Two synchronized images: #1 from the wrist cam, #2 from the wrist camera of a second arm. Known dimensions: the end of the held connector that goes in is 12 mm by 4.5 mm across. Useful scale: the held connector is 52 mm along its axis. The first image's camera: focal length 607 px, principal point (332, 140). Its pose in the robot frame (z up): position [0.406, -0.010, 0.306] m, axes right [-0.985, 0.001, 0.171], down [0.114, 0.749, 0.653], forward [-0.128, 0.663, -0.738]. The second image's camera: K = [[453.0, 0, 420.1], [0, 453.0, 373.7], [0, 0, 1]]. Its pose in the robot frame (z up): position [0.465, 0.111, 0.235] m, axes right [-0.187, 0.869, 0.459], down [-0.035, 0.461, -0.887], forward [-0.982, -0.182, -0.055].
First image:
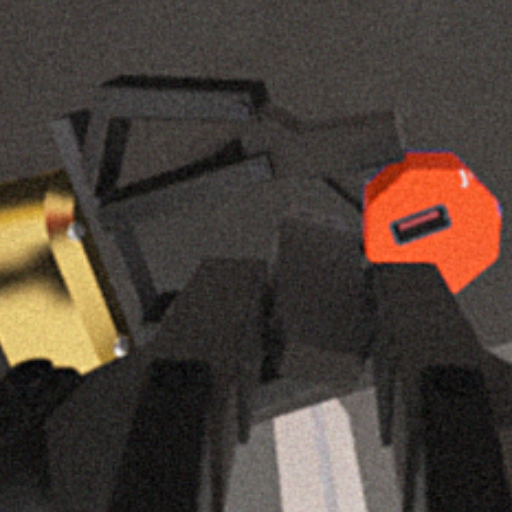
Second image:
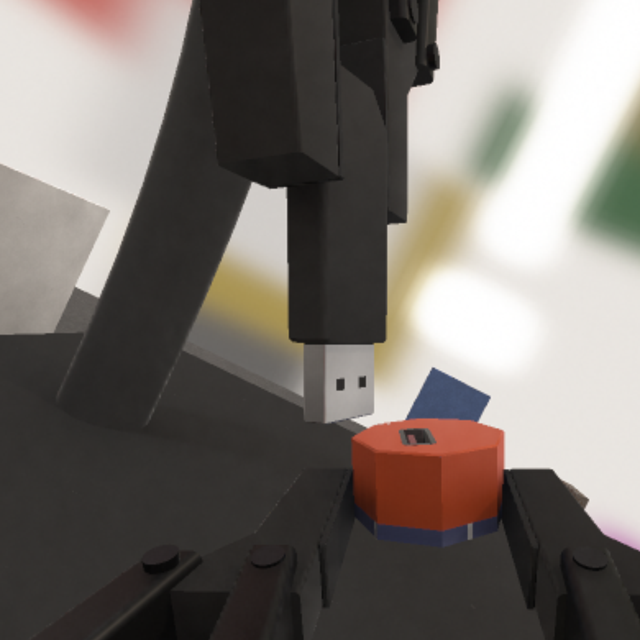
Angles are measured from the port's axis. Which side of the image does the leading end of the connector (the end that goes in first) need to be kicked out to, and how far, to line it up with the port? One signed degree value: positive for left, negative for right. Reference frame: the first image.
-2°
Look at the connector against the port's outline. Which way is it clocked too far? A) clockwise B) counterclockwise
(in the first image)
A
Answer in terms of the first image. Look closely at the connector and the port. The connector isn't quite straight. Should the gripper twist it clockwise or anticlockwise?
anticlockwise
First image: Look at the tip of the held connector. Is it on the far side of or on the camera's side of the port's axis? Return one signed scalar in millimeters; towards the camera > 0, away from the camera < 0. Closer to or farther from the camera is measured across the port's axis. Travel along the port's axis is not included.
9.8
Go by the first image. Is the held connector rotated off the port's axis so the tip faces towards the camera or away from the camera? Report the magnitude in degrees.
1 deg towards
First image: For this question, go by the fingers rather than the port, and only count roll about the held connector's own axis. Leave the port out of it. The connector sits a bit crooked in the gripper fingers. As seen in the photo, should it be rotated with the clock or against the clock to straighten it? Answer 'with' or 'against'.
against
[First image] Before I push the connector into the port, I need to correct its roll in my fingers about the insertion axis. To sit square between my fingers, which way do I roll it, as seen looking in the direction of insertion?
Counterclockwise
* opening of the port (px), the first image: (420, 225)
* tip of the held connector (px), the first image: (313, 217)
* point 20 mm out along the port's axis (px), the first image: (435, 263)
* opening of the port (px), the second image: (416, 436)
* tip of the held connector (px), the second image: (340, 417)
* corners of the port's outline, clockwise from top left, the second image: (403, 430), (424, 429), (431, 443), (407, 444)
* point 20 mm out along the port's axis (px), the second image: (414, 341)
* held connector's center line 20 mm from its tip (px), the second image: (340, 291)
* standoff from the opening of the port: 8.8 mm
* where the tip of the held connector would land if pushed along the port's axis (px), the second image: (342, 471)
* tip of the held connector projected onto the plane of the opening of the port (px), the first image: (314, 203)
